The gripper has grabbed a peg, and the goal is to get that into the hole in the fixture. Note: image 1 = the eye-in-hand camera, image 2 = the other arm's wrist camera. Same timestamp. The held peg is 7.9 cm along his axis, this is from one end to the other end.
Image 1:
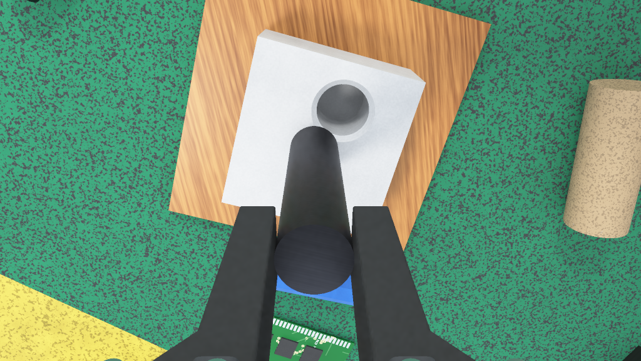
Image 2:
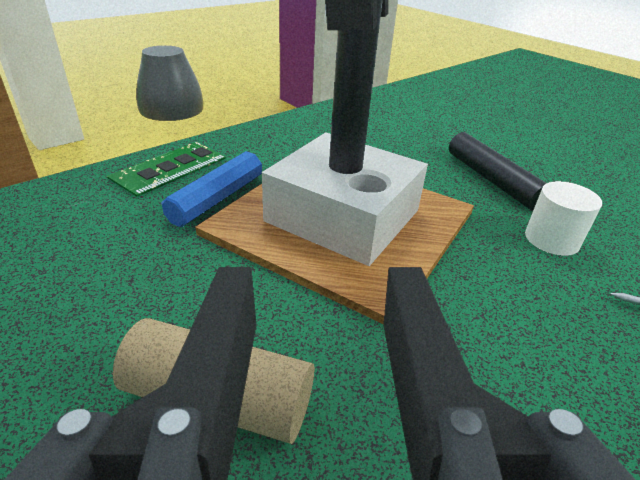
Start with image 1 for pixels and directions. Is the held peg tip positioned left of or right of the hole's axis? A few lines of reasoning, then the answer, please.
Leading end at (314, 149), hole at (343, 111)
Gap along the axis ≈ 0.2 mm
Pushed straight in, it lands at (314, 149)
Its miss has a component of 32.5 px left
Scale that way ≈ 2.71 px/mm
Offset = 32.5 / 2.71 = 12.0 mm
Final answer: Left
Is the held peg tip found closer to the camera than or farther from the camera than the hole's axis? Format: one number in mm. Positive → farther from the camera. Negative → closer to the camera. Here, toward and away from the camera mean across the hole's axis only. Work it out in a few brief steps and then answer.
Image 1: leading end at (314, 149), hole at (343, 111)
Image 2: leading end at (345, 165), hole at (368, 180)
Let g be the gap along the axis, d the offset away from image 1's camera, and s the offset to the right in image 1
s ≈ -12.0 mm
In image 1 it looks 11.1 mm out along the axis: 0.25 g + 0.96 d + 0.13 s = 11.1
In image 2 it looks 6.3 mm out along the axis: 0.87 g + 0.02 d - 0.49 s = 6.3
Solving: g = 0.2 mm, d = 13.1 mm
Final answer: 13.1
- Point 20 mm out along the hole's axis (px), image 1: (346, 126)
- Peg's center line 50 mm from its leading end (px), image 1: (314, 205)
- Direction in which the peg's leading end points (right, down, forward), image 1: [0.00, -0.37, 0.93]
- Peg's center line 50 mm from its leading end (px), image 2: (354, 68)
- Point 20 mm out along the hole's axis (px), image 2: (372, 143)
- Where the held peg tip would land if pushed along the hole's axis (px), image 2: (345, 166)
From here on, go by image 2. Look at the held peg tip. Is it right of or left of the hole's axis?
Left
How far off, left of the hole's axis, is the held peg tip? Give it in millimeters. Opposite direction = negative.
12.2
